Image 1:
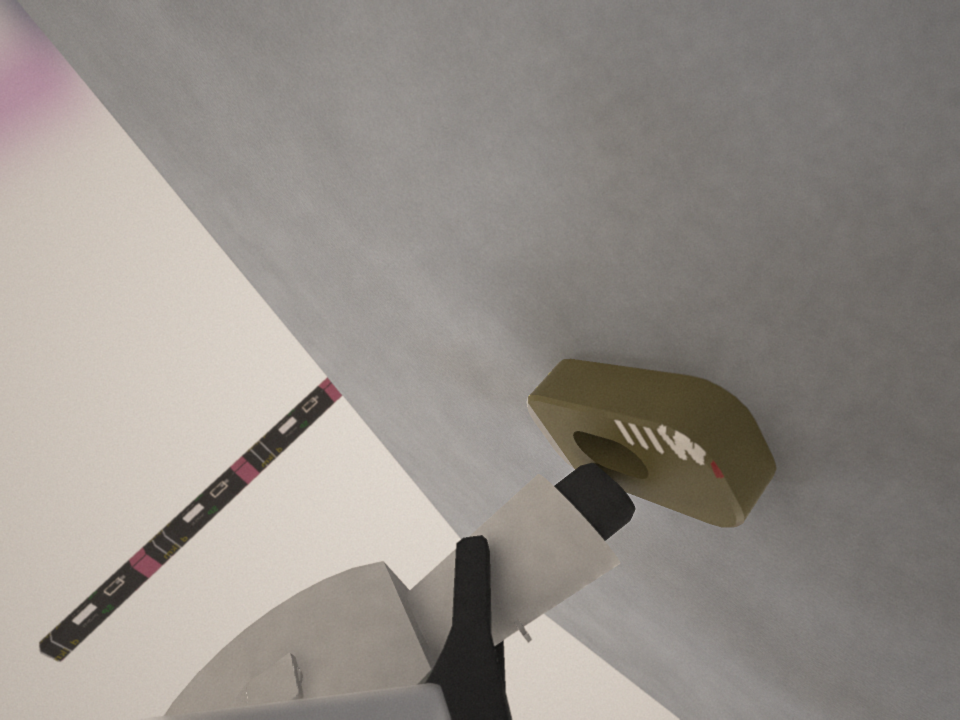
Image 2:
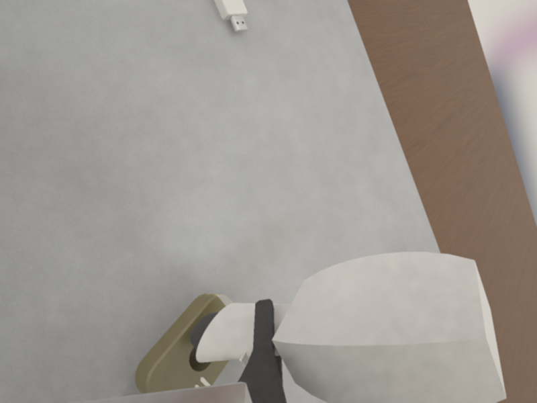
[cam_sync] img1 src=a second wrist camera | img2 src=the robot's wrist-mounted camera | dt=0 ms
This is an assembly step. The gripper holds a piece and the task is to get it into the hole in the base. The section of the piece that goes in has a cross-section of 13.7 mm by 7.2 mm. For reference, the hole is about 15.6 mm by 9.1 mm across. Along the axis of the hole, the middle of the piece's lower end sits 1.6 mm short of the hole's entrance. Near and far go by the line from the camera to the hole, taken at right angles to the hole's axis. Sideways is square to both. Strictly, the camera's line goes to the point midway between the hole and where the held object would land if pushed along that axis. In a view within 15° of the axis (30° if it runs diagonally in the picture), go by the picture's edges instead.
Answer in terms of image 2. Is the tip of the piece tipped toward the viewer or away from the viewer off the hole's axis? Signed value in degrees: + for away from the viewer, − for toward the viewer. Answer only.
-10
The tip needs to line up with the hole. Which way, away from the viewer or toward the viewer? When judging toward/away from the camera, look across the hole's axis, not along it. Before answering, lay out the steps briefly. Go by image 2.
Image 2: tip at [201, 330], hole at [207, 348]
Image 1: tip at [612, 485], hole at [609, 454]
Let g be the gap along the axis, d the offset away from image 2's camera, and s the offset downward in image 2
s ≈ -4.8 mm
In image 2 it looks -3.8 mm out along the axis: 0.55 g + 0.84 d + 0.03 s = -3.8
In image 1 it looks 3.8 mm out along the axis: 0.93 g - 0.11 d - 0.35 s = 3.8
Solving: g = 1.6 mm, d = -5.4 mm
Final answer: Away
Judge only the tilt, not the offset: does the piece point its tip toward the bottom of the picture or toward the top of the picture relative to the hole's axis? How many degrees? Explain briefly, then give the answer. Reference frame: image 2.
Tip at [201, 330]
50 mm back along its center line: [336, 326]
If it were straight, that would be at [311, 360]
The difference has a component of 42.2 px toward the top of the picture
At about 4.36 px/mm, that's 42.2 / 4.36 = 9.7 mm
Its tail end leans asin(9.7 / 50) = 11° that way, so its tip points toward the bottom of the picture
Final answer: 11 degrees down
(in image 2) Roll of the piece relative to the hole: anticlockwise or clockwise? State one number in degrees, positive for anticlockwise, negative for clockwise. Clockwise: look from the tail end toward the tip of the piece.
-8
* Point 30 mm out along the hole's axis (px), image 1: [491, 602]
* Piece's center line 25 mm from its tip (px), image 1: [495, 577]
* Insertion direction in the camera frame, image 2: [-0.65, 0.15, 0.74]
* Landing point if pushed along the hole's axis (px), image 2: [199, 330]
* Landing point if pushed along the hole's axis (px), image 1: [618, 478]
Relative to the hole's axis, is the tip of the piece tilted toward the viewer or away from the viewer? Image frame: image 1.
Toward
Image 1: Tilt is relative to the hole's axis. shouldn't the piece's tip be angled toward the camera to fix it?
no
